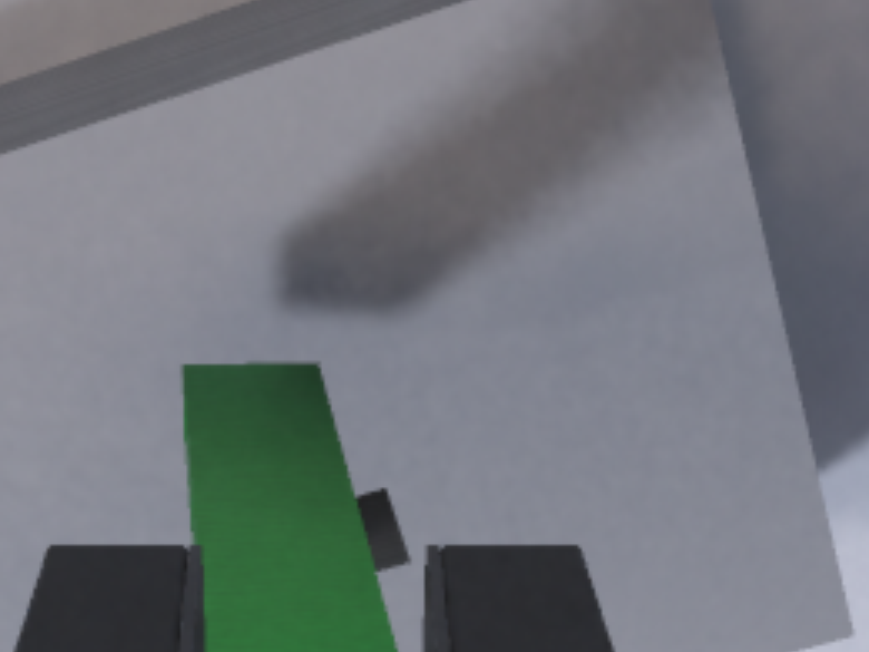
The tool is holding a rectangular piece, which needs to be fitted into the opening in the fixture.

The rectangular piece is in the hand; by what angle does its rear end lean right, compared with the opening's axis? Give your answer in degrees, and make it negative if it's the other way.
6
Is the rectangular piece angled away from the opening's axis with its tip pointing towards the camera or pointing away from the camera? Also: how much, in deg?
Away, 3 degrees
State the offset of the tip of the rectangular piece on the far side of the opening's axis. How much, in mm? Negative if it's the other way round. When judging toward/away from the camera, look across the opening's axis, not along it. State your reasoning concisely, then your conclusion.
Tip at (250, 400), opening at (332, 544)
Gap along the axis ≈ 15.6 mm
Pushed straight in, it lands at (258, 343)
Its miss has a component of 194.0 px towards the camera
Scale that way ≈ 9.64 px/mm
Offset = 194.0 / 9.64 = 20.1 mm
Answer: -20.1
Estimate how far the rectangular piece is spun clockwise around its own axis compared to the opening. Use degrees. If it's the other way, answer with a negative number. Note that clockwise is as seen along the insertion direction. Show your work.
Across its tip, its midline runs from (183, 402) to (318, 398)
Matched to the opening, that would run from (187, 422) to (315, 378)
So it's rolled about 18° clockwise
Answer: 18
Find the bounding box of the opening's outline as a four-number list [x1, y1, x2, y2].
[254, 487, 410, 599]
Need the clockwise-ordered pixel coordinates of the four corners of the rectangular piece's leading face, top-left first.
(182, 365), (318, 361), (318, 435), (184, 438)
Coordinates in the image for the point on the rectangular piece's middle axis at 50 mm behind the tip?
(289, 626)
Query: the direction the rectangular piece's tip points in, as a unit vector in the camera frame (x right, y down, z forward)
[-0.08, -0.45, 0.89]
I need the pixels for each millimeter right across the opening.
10.0
